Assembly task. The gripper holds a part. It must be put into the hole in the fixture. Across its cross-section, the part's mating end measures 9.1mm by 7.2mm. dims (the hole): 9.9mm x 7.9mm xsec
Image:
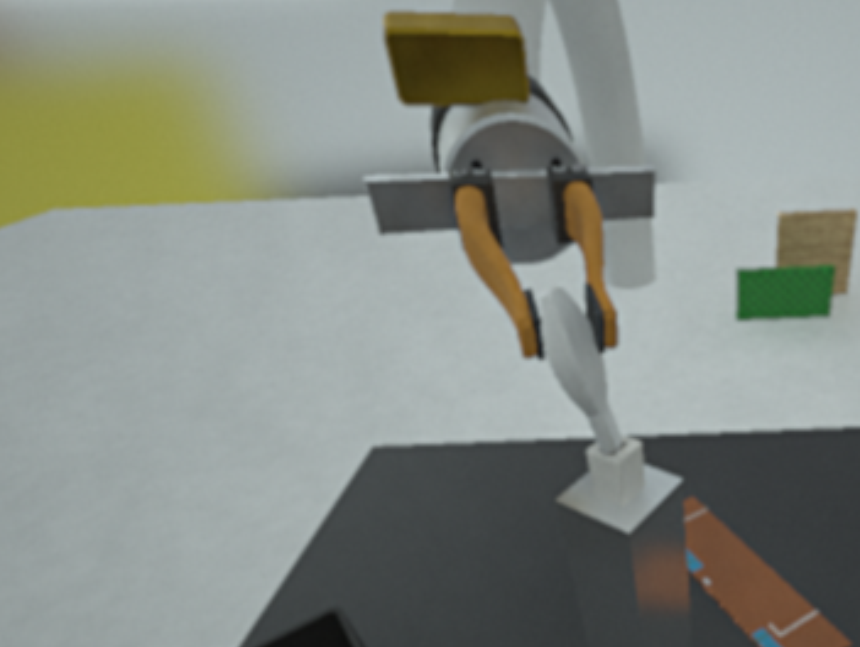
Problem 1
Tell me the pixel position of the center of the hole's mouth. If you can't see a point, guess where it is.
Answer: (614, 446)
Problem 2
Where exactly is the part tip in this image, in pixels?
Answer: (613, 446)
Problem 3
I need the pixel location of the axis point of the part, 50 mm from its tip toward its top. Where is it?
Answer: (556, 305)
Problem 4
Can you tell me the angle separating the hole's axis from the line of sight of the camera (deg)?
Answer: 55°
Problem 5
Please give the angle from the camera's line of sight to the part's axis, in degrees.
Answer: 69°
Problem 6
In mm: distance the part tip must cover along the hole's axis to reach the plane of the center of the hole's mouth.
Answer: 4 mm
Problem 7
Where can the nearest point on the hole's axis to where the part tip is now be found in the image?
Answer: (612, 436)
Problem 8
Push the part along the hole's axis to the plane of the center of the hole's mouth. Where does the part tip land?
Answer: (615, 457)
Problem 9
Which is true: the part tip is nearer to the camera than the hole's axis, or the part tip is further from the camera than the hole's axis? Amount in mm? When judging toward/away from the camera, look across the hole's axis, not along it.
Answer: nearer, 6 mm
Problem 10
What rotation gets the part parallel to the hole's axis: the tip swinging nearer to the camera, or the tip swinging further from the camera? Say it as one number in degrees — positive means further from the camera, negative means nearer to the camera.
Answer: 14
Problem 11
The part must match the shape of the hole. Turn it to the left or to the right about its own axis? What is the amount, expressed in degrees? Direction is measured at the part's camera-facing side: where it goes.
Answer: Unclear from this view: somewhere between 58° left and 19° left. I'd look again from closer, or from another side.
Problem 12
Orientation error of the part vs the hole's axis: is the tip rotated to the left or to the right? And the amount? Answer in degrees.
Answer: right, 13°
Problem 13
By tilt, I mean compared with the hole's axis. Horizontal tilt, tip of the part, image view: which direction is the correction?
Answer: Left
